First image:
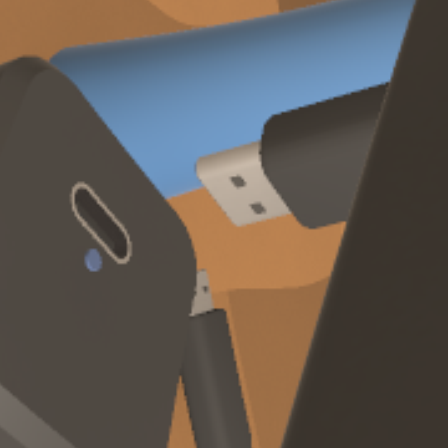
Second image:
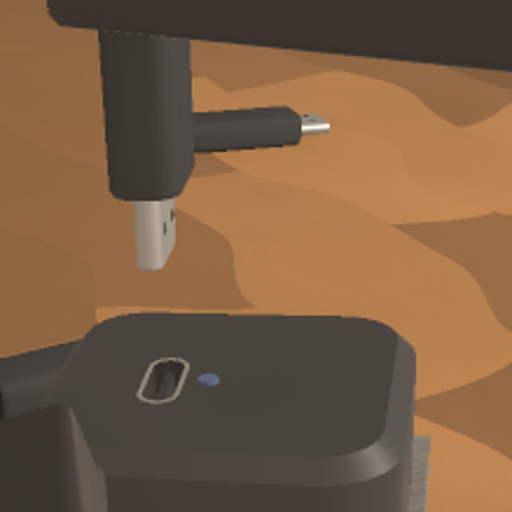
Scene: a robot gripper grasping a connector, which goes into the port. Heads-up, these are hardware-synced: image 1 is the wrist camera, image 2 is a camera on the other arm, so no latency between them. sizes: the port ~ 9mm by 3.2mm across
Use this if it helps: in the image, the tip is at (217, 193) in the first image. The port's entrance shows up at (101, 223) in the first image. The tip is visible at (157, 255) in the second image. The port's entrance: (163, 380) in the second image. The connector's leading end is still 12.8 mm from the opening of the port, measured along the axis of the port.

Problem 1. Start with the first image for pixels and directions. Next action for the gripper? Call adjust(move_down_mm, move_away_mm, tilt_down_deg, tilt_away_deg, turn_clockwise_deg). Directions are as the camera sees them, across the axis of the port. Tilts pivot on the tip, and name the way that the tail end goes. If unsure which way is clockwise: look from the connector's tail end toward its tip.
adjust(0.0, 0.0, 0, 0, 0)
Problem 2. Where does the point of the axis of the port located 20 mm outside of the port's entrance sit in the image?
(289, 174)
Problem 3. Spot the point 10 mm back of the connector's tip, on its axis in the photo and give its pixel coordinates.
(318, 166)
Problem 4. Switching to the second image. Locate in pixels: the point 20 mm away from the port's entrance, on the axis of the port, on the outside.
(152, 180)
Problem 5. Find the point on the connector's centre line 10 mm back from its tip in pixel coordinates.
(151, 150)
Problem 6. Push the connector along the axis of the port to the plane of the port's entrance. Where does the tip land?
(163, 380)
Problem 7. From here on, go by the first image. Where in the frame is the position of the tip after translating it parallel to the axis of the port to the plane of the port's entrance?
(101, 223)
